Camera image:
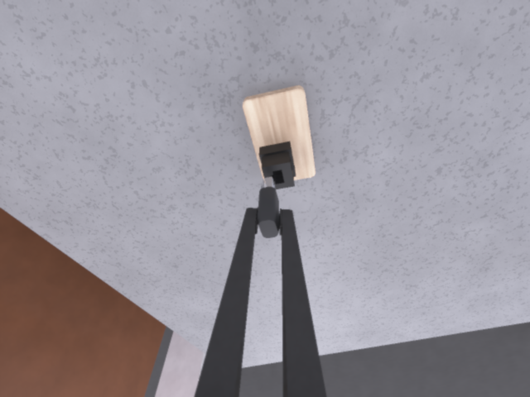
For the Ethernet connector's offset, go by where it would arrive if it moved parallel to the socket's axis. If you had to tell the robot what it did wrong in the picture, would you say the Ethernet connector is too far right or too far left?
I'd say it's too far left.

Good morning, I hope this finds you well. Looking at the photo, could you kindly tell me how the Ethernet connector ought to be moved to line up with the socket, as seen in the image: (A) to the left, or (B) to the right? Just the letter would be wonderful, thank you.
B
